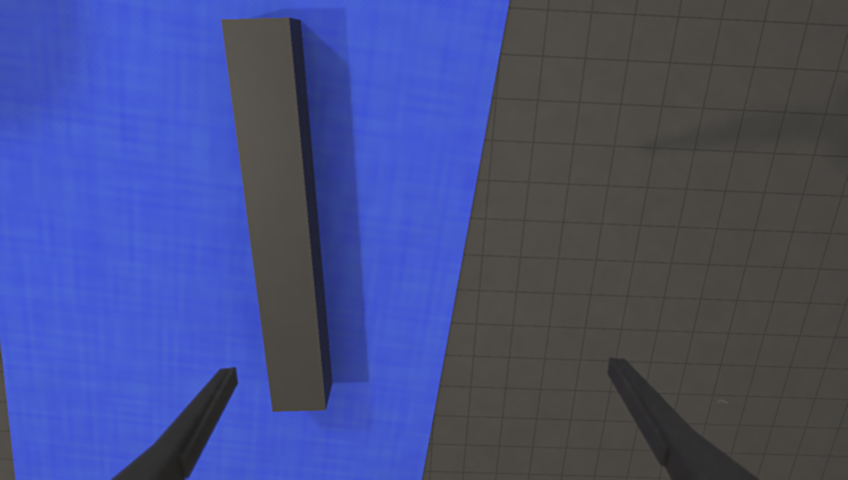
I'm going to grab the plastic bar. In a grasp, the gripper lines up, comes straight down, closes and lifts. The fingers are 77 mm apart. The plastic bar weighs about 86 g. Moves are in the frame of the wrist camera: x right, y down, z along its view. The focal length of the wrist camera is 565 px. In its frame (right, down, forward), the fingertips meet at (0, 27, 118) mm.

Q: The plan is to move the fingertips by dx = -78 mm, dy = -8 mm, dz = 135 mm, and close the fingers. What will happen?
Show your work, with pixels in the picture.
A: Open fingertips: (162, 283) and (335, 279)
Their height above the table: 12 mm
Way in: clear.
The fingers overlap it by 10 mm from their tips.
Width at the pads: 25 mm
Once gripped, the pads press on it about 10° from head-on.
Weight: about 86 g
Center of mass: (285, 229), 23 mm horizontally from the middle of where it's gripped
The pads can hold that.
Answer: It's held firmly, and lifts cleanly.
